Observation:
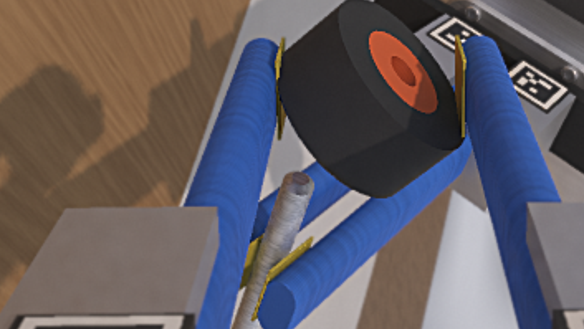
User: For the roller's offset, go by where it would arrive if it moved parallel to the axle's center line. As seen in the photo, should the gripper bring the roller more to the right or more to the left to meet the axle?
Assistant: It should bring it more to the left.

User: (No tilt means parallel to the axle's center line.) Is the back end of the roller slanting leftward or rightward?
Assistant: It slants rightward.

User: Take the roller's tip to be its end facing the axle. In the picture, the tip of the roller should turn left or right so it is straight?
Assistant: right

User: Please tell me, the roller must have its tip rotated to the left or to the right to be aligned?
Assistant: To the right.

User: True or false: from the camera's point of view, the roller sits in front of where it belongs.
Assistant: False

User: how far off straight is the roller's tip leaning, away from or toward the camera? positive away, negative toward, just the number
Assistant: -8.6°

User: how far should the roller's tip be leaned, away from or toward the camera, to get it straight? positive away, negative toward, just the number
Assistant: +8.6°
